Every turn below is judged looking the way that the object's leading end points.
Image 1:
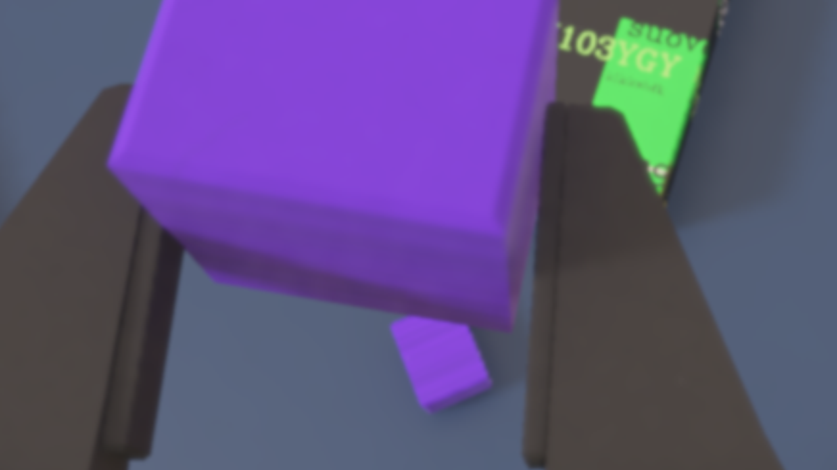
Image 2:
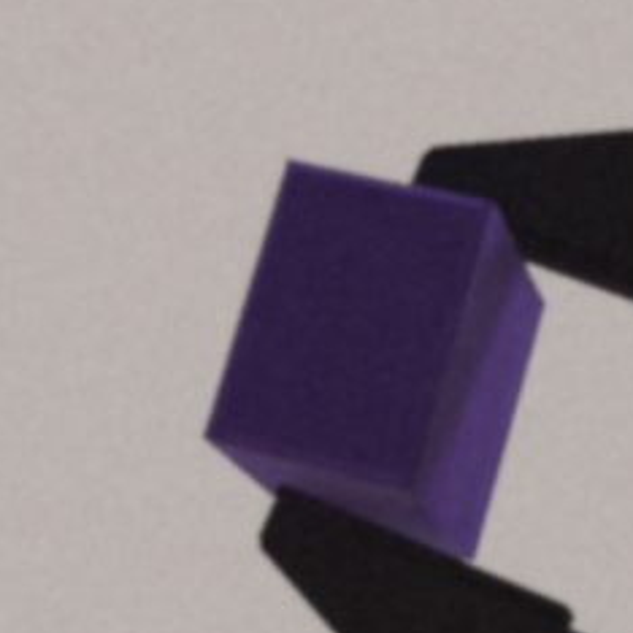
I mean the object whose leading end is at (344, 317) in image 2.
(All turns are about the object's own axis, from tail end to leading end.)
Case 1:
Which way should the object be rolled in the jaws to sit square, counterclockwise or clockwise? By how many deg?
8 deg counterclockwise

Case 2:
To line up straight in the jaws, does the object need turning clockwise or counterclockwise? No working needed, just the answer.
counterclockwise
